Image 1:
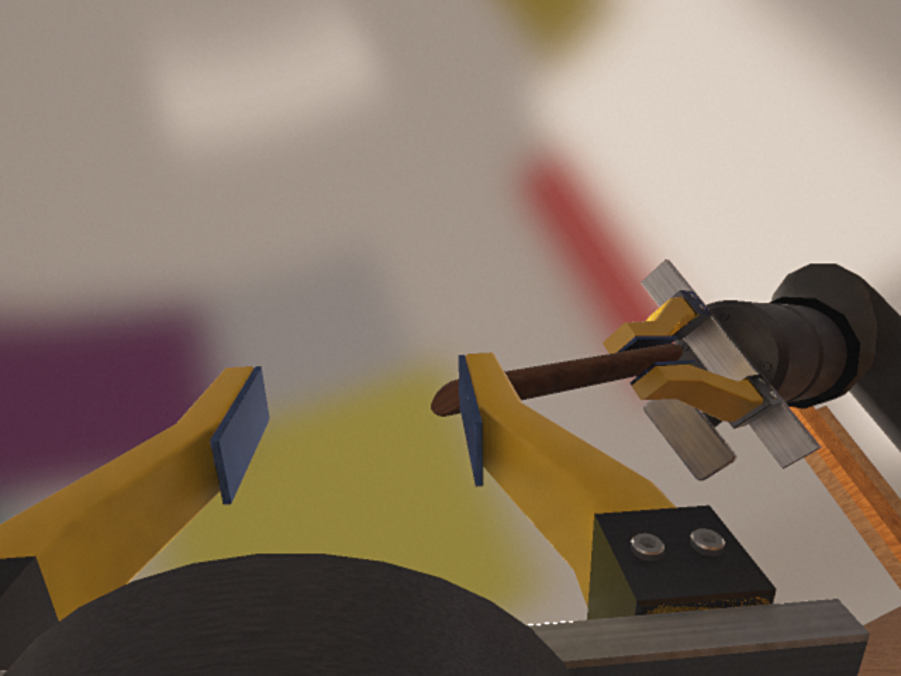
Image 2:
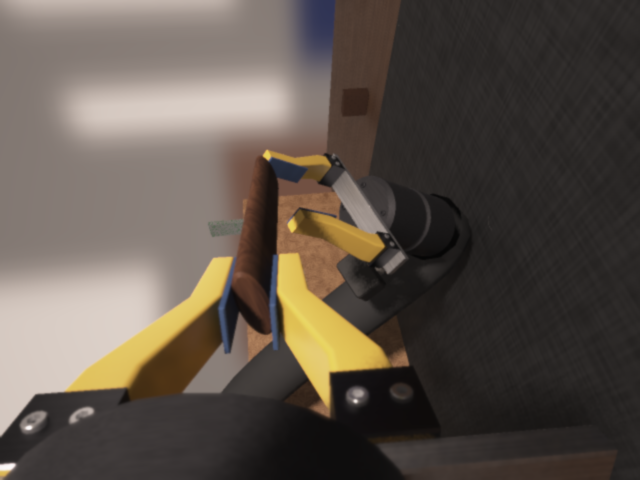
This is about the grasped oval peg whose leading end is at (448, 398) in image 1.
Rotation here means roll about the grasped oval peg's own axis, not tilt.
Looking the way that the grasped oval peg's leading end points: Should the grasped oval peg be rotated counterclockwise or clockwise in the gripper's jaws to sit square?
clockwise

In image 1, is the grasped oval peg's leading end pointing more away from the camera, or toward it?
toward

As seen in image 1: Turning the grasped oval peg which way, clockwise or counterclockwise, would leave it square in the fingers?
counterclockwise
